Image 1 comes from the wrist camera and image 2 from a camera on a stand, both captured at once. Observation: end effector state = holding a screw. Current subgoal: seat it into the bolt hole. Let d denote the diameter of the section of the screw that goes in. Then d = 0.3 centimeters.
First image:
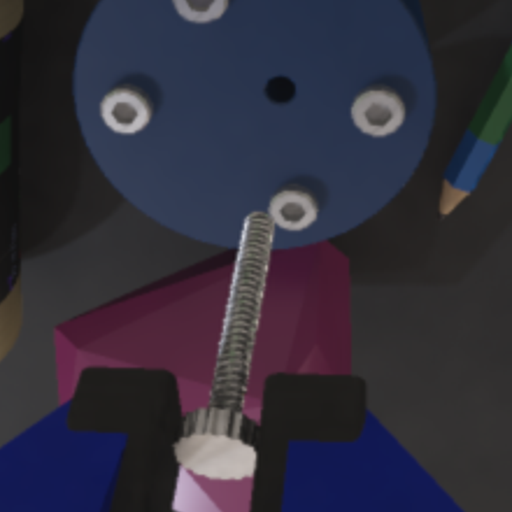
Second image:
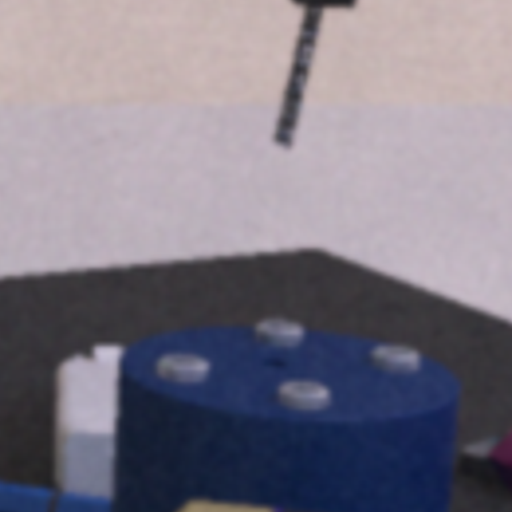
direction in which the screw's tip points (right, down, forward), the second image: [-0.28, 0.90, 0.35]
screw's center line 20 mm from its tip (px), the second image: (314, 8)
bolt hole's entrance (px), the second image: (272, 362)
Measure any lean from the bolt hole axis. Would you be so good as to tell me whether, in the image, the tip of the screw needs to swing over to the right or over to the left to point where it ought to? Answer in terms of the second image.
It needs to swing 9° over to the right.
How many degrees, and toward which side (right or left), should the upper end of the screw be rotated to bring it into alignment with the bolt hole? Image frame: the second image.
9° to the left
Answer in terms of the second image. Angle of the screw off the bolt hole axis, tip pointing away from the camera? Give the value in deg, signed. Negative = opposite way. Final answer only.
2
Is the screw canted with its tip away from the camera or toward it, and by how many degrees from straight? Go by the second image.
Tip away from the camera, 2°
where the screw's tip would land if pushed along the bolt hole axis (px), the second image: (268, 361)
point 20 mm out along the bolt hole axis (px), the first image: (266, 165)
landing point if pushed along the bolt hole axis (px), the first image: (284, 86)
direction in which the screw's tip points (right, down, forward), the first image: [0.08, -0.82, 0.56]
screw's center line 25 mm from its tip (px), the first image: (220, 438)
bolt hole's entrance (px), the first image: (280, 90)
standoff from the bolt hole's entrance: 32 mm
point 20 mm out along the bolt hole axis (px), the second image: (281, 227)
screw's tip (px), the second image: (282, 144)
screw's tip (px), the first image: (260, 221)
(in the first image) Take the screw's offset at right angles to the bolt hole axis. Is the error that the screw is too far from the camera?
No
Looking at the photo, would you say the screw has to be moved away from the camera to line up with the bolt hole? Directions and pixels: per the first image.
Yes
